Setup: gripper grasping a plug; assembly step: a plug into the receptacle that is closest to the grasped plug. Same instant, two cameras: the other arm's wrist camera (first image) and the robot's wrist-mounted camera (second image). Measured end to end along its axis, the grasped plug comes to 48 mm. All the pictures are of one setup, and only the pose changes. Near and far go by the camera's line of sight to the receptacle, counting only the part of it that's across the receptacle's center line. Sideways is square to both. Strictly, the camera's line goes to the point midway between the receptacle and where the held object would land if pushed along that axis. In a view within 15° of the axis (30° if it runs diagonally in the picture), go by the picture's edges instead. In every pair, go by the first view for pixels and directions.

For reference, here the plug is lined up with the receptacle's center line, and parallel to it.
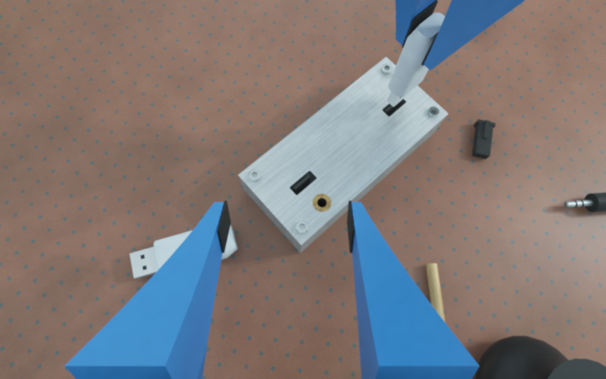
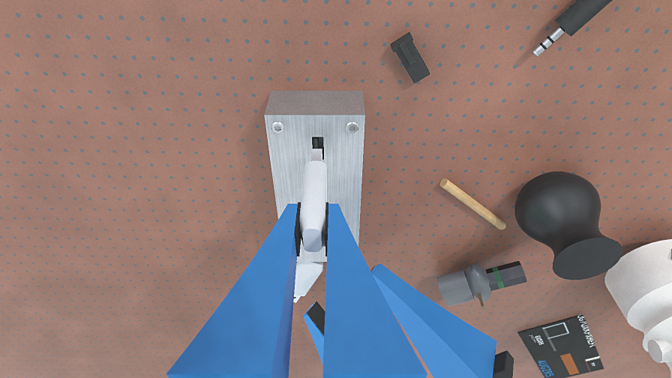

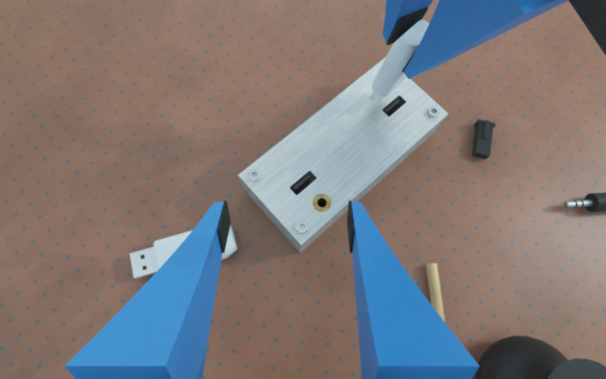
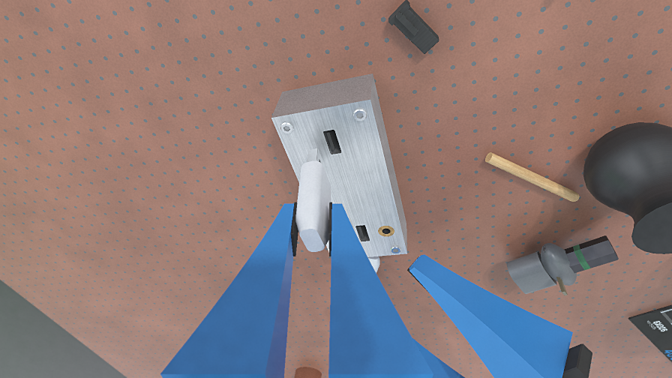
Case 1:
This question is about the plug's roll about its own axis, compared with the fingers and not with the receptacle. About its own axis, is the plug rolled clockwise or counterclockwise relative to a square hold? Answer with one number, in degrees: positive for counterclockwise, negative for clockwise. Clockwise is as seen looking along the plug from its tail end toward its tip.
17
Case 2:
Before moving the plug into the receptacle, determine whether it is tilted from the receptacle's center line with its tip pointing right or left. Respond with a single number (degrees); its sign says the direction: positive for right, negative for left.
-6
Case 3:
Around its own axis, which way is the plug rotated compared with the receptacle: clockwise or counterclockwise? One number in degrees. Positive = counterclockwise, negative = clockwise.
2
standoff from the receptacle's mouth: 5.7 mm

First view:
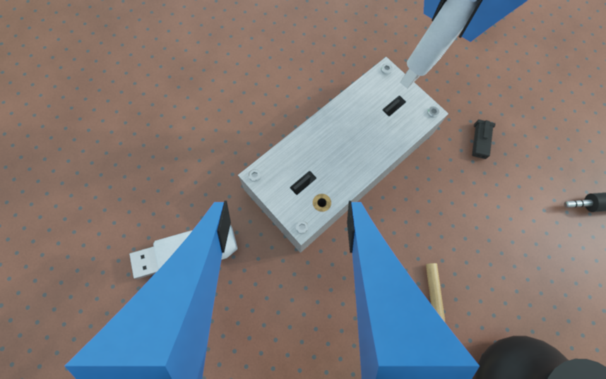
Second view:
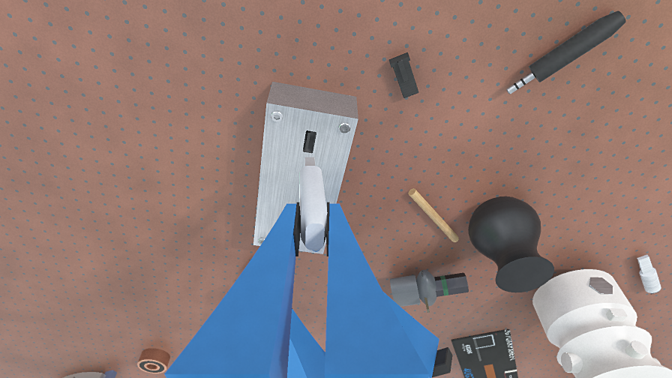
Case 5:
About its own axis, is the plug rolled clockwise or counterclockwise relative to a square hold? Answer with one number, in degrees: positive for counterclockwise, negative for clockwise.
-4
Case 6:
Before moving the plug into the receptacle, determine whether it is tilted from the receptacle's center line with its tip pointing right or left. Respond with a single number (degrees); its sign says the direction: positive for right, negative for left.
-7
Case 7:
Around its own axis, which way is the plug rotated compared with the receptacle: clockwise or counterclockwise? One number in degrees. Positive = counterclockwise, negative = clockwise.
7
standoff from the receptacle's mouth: 23.5 mm

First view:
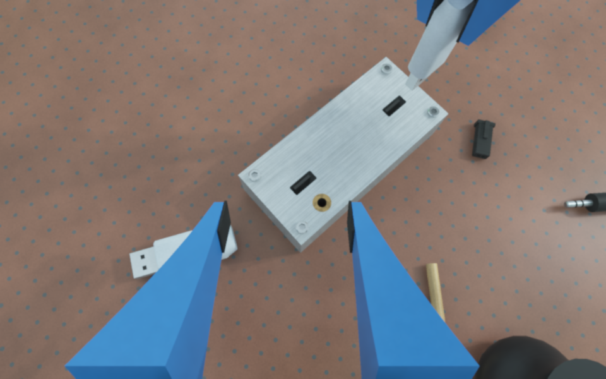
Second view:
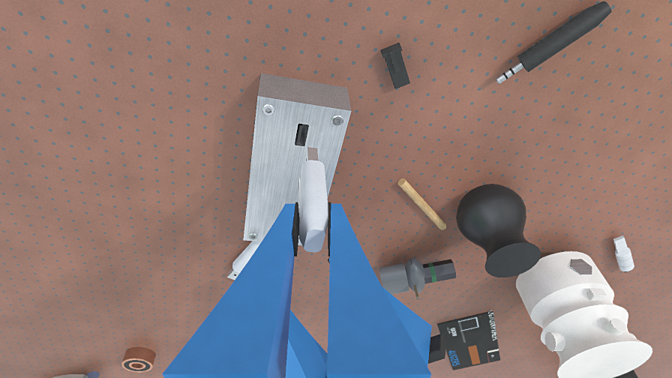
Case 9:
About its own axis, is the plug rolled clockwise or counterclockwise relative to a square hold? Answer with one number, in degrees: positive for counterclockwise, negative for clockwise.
-12
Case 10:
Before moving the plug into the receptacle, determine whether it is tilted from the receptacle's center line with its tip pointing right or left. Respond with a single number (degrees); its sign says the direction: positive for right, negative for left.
-1
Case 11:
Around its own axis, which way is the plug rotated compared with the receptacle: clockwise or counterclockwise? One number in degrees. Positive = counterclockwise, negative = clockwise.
1
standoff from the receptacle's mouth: 22.5 mm
